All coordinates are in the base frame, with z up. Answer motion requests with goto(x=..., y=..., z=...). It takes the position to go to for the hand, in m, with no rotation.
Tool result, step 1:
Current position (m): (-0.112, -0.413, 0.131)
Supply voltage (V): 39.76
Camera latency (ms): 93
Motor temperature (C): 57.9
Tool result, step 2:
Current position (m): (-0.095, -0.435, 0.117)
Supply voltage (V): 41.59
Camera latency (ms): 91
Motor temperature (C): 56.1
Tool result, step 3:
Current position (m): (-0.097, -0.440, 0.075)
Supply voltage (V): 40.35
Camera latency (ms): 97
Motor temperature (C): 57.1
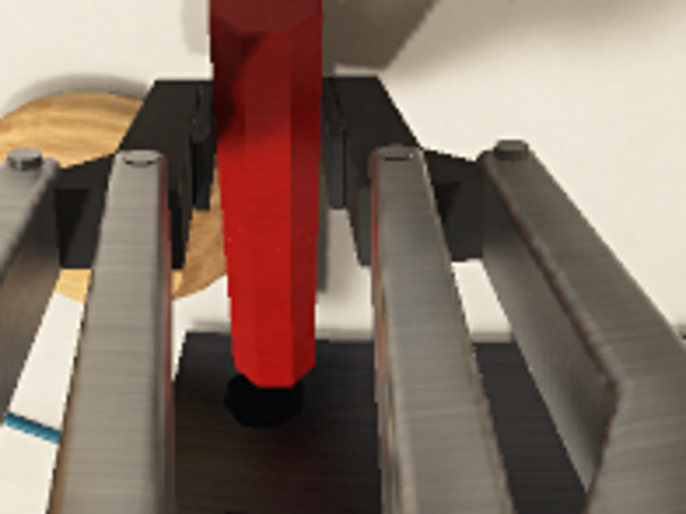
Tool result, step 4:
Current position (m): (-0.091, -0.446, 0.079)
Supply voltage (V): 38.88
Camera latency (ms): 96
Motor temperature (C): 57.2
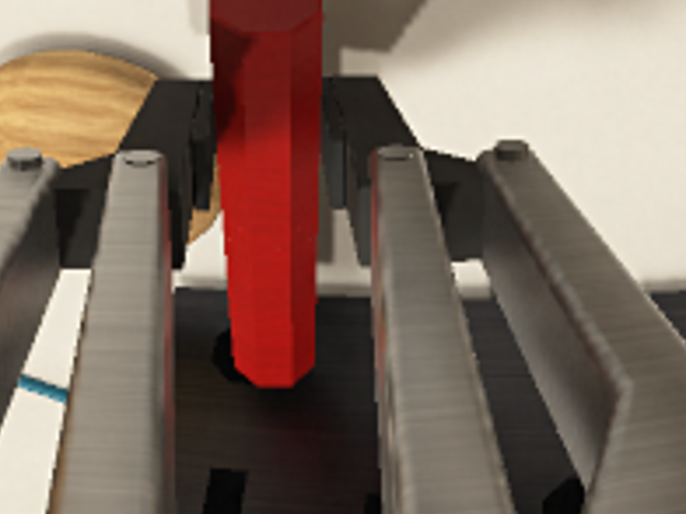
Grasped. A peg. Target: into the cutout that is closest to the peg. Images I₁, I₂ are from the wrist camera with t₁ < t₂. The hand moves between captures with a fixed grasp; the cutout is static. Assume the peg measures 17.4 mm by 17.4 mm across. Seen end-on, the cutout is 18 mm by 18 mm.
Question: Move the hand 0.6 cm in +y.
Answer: goto(x=-0.091, y=-0.440, z=0.079)

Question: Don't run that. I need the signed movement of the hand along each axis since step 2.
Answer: (0.004, -0.011, -0.038)
